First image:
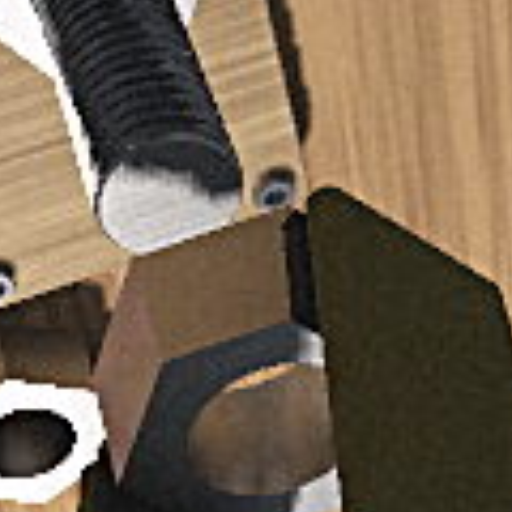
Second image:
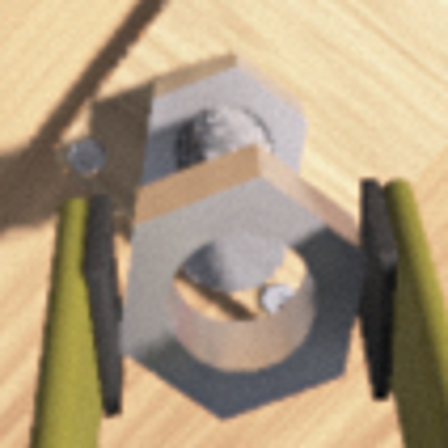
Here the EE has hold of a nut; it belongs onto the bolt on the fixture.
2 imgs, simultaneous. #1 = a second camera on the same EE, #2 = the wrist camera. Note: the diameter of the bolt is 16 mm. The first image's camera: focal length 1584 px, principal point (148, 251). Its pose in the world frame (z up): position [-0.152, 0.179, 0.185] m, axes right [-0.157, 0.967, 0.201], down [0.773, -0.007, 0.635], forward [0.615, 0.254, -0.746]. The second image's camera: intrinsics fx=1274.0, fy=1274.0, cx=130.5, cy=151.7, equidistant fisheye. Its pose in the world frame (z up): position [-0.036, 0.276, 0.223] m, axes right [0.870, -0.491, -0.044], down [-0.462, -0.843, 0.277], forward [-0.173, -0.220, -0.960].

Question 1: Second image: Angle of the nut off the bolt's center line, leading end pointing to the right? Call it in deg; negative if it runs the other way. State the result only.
0
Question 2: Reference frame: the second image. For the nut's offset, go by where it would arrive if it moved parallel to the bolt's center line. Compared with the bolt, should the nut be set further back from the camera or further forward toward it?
Further back
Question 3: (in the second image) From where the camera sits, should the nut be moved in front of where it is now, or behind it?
behind
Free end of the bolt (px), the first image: (170, 199)
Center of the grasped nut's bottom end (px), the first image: (240, 327)
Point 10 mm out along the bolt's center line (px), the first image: (193, 263)
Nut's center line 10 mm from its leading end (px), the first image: (268, 402)
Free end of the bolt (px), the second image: (232, 240)
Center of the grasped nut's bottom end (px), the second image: (237, 259)
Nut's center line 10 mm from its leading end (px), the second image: (240, 291)
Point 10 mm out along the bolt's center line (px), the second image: (235, 268)
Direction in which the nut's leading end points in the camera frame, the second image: [0.05, -0.28, 0.96]
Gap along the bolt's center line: 17.0 mm
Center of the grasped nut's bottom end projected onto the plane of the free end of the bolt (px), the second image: (233, 213)
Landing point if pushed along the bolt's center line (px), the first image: (199, 214)
